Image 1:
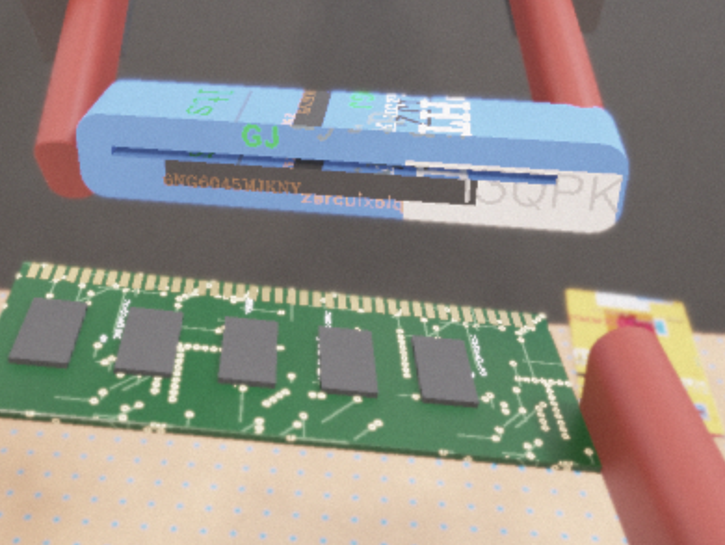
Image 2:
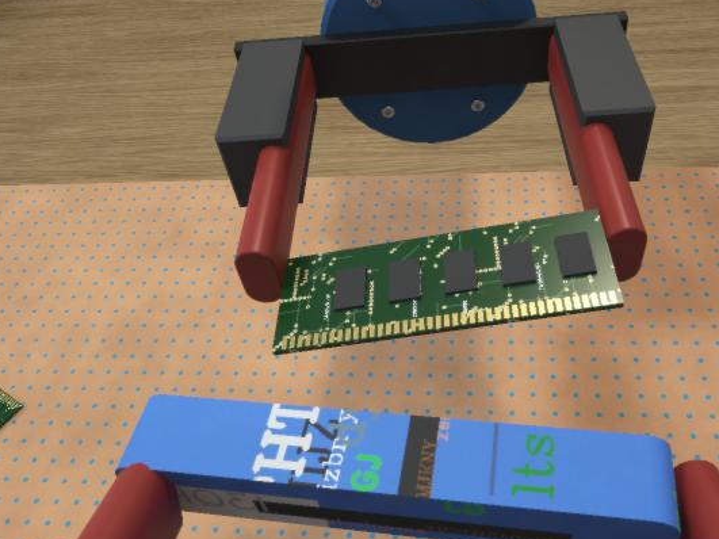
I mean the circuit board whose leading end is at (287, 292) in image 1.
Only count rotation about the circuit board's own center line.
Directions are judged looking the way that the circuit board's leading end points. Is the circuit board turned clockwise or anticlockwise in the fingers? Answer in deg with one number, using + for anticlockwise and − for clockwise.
-7.5

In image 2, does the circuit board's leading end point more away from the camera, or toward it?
toward

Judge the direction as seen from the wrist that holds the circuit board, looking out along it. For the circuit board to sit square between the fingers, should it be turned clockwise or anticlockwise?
anticlockwise
